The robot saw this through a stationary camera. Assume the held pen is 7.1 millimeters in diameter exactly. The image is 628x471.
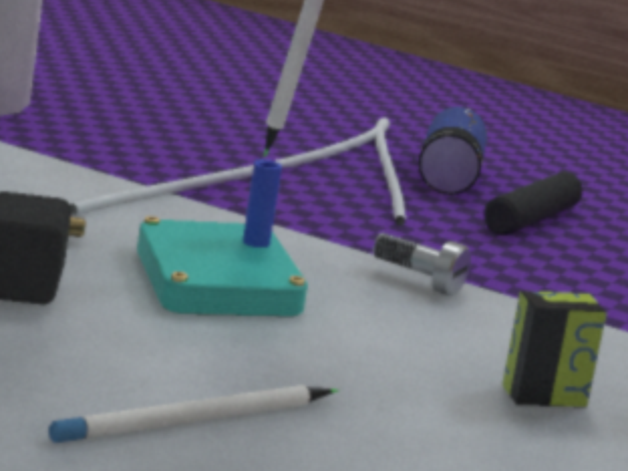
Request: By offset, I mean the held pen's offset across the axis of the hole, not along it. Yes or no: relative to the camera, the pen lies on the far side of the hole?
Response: No
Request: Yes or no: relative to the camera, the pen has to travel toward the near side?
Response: No
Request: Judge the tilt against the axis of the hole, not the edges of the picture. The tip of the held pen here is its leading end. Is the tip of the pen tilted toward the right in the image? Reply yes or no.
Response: no
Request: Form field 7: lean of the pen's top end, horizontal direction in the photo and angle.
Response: Right, 8.4°
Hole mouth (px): (268, 164)
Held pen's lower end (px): (264, 156)
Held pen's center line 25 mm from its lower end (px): (281, 102)
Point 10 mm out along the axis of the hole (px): (271, 141)
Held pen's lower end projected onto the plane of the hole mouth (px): (262, 169)
